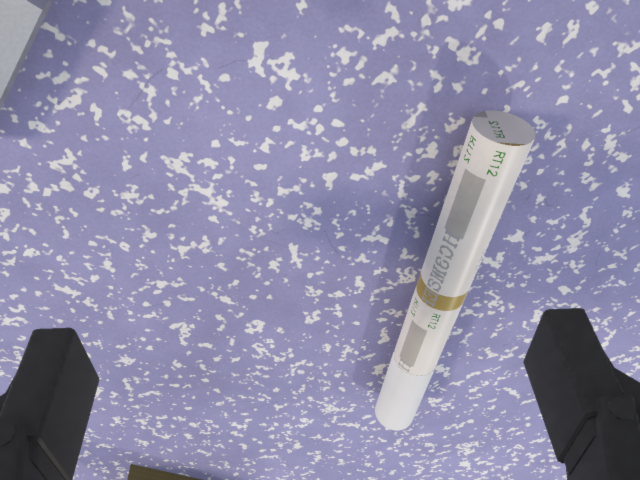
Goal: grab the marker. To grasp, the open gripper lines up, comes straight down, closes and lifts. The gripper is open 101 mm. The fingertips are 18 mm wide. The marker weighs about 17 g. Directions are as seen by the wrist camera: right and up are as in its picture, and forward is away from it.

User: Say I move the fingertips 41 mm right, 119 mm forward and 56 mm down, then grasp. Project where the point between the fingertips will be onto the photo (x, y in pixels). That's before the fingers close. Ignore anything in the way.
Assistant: (410, 423)

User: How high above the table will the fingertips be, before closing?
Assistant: 7 mm

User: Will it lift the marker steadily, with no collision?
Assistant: No.

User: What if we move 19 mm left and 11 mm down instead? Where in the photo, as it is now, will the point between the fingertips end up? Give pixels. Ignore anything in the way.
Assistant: (229, 394)

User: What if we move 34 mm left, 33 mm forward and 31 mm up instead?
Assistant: (194, 215)
